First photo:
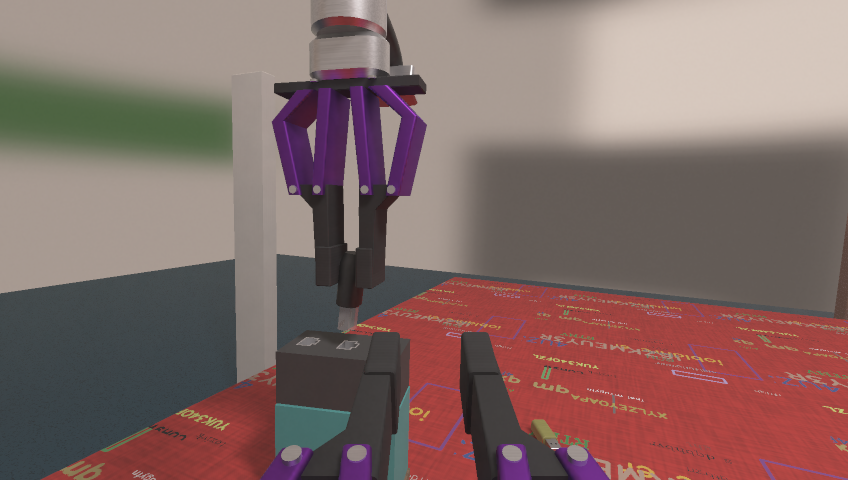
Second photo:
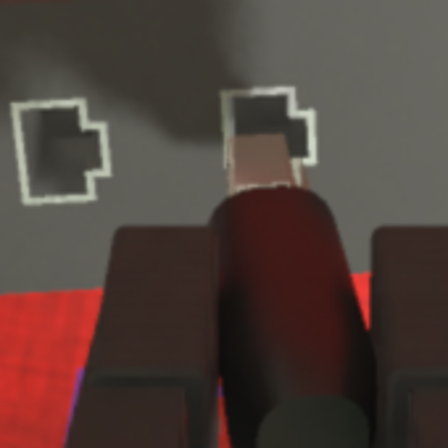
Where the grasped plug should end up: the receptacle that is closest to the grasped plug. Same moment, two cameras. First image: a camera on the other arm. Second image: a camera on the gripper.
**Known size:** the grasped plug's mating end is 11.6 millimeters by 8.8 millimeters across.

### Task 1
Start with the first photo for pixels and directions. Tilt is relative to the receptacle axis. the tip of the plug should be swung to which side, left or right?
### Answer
right
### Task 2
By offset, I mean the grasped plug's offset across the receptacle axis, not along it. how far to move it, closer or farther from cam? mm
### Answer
closer, 0.9 mm
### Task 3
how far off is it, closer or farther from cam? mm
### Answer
farther, 0.9 mm
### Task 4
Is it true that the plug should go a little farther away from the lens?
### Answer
No
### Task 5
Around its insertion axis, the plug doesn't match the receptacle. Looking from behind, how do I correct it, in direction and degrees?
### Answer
Counter-clockwise by 3°
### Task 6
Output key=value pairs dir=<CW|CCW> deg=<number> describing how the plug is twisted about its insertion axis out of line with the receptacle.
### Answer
dir=CW deg=3
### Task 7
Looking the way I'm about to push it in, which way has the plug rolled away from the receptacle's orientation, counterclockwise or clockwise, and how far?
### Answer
Clockwise, 3°.
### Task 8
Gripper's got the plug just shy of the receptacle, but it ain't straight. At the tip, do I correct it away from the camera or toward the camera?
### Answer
Toward
